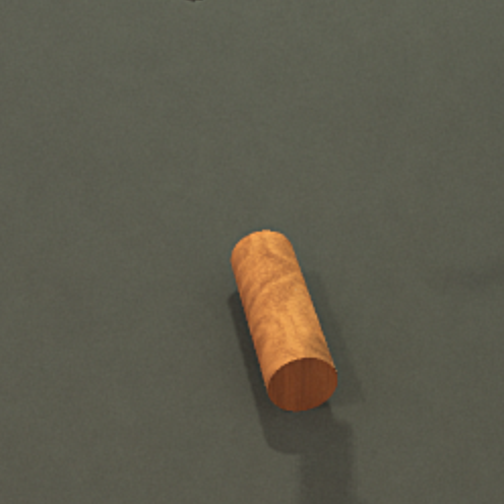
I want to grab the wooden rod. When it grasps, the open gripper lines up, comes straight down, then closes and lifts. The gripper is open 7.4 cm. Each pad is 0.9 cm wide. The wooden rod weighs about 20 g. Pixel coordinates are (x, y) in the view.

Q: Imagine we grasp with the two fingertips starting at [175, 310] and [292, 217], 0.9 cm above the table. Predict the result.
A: A finger catches its edge, and pushes it aside.
